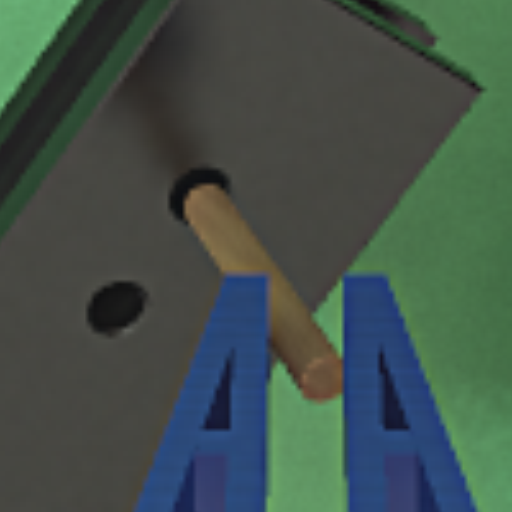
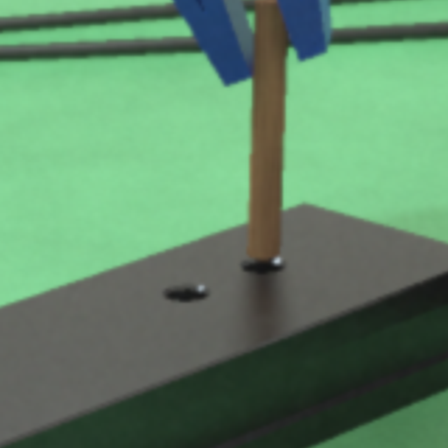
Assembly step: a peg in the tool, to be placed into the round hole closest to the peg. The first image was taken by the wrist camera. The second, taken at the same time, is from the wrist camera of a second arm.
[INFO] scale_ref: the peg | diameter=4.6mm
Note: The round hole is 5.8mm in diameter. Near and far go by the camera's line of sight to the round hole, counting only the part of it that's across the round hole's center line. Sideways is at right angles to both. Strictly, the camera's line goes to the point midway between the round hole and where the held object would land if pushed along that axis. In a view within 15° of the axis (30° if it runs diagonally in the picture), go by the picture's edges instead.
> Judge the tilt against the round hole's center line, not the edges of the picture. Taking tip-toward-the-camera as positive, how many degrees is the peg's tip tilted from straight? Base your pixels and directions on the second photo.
3 degrees
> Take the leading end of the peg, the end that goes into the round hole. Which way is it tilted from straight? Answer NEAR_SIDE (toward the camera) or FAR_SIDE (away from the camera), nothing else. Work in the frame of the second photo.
NEAR_SIDE
